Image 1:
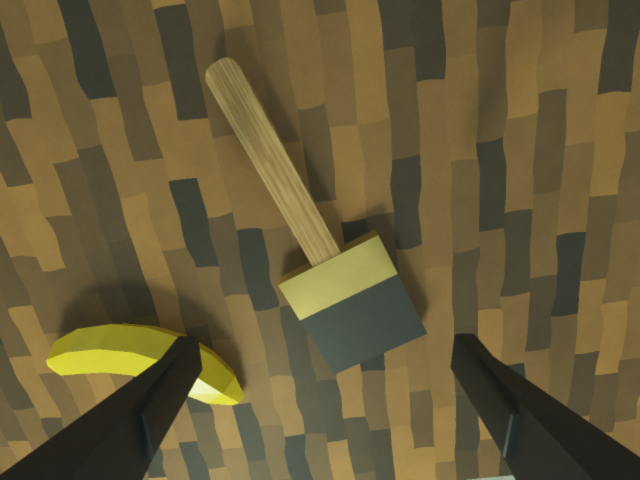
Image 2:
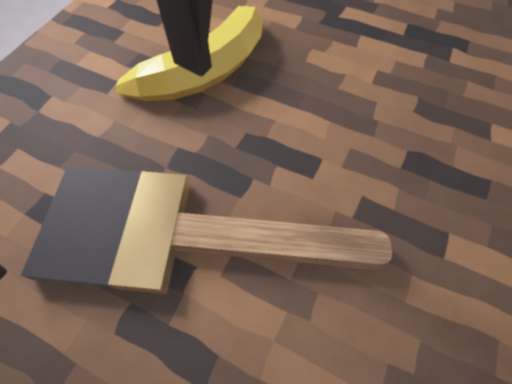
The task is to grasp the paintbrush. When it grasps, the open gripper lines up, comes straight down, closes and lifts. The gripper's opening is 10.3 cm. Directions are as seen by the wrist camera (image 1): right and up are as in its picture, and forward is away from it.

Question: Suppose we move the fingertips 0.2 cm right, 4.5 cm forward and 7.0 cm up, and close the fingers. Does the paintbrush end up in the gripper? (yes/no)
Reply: yes

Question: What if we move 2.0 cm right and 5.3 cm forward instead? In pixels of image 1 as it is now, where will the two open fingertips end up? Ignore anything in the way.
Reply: [271, 319] and [447, 318]

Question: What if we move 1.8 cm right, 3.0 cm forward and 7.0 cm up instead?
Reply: [259, 194] and [461, 191]
